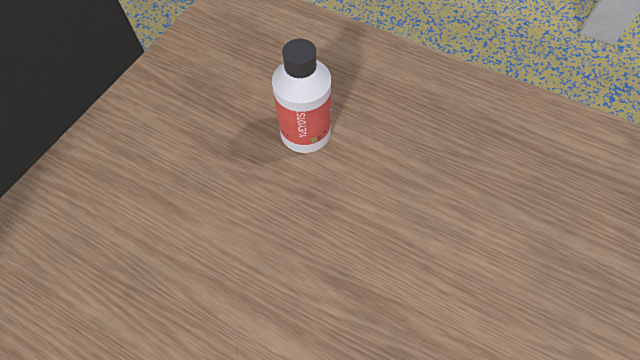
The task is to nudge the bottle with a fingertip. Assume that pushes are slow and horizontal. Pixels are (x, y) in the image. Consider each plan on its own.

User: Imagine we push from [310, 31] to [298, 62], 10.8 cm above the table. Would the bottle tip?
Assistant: Yes

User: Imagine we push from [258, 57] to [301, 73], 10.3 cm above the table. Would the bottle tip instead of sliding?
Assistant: Yes.
